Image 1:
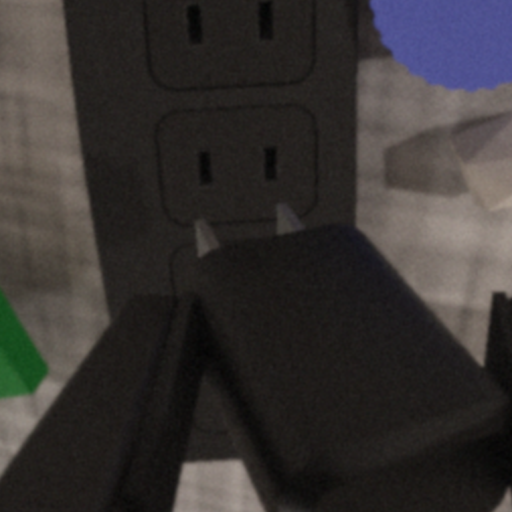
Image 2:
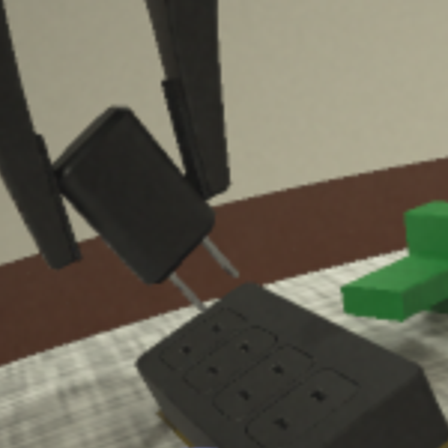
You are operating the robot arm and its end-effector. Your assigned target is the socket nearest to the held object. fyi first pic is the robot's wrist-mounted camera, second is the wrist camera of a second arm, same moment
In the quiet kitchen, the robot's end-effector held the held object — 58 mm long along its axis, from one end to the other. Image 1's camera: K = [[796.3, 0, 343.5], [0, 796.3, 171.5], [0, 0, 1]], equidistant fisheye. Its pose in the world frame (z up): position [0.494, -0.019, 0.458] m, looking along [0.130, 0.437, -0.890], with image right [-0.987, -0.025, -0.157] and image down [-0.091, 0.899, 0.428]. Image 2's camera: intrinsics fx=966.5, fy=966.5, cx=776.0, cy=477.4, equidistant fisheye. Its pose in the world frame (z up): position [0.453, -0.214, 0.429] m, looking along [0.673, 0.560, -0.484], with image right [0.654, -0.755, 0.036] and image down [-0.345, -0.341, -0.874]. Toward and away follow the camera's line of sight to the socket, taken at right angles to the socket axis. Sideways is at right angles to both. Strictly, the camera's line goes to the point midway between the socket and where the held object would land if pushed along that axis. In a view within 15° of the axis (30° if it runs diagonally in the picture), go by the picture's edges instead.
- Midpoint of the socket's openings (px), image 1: [237, 167]
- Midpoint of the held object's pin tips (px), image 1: [241, 228]
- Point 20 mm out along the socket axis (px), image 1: [241, 217]
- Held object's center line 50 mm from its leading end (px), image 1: [382, 452]
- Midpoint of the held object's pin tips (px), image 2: [219, 292]
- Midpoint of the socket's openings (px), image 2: [261, 381]
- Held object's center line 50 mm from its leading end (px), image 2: [102, 160]
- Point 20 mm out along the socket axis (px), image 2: [231, 325]
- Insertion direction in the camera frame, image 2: [0.16, 0.73, 0.67]
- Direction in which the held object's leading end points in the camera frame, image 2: [0.31, 0.56, 0.77]
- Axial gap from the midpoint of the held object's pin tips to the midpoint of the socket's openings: 32.2 mm
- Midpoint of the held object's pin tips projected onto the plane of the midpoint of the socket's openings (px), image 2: [268, 385]
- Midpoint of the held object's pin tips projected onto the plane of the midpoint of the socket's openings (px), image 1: [236, 144]

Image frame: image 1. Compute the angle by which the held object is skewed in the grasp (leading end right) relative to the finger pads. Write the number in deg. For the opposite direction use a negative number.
-23

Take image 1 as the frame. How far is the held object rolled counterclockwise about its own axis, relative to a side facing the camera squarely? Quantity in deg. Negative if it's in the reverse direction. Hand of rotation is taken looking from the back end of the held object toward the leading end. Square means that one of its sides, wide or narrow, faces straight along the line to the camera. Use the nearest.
-23

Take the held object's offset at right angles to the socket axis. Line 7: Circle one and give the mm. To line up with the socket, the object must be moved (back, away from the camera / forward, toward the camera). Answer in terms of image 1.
Back, away from the camera, 4.8 mm

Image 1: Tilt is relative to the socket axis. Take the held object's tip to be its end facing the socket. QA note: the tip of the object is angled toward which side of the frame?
Left

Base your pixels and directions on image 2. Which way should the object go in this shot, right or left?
It should go left.

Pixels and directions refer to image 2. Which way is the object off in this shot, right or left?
It's off to the right.

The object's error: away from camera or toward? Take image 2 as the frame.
Toward the camera.

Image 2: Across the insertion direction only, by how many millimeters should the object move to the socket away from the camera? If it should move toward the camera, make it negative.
+4.7 mm
